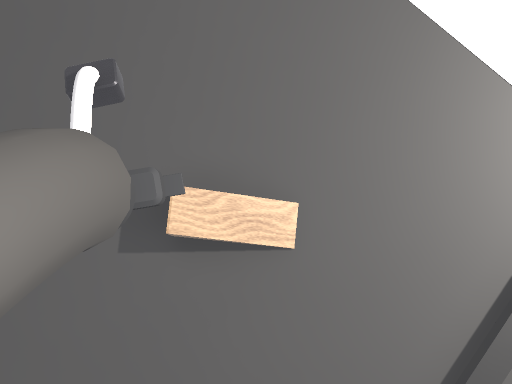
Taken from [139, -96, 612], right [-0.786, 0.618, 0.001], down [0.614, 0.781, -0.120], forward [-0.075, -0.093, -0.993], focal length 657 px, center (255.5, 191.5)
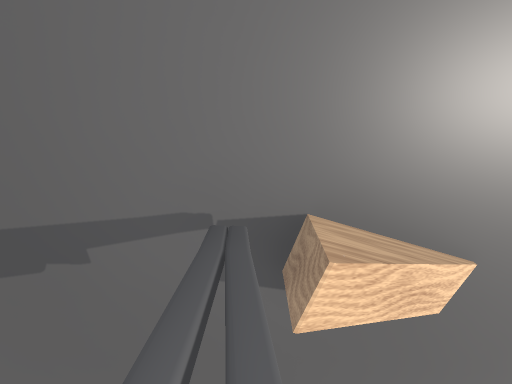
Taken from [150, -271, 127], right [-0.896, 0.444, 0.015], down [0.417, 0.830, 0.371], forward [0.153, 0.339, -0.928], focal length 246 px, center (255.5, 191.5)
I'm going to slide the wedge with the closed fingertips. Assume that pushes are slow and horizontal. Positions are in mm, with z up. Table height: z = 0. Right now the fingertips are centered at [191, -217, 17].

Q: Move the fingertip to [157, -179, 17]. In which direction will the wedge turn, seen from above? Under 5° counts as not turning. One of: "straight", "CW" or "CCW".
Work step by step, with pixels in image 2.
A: The push goes from [228, 233] to [316, 262].
In image 2, it goes mostly right.
The center of mass is at [364, 276].
The push's line passes through the center of mass.
Pushing right, through the center of mass, slides it with almost no turn.
Answer: straight
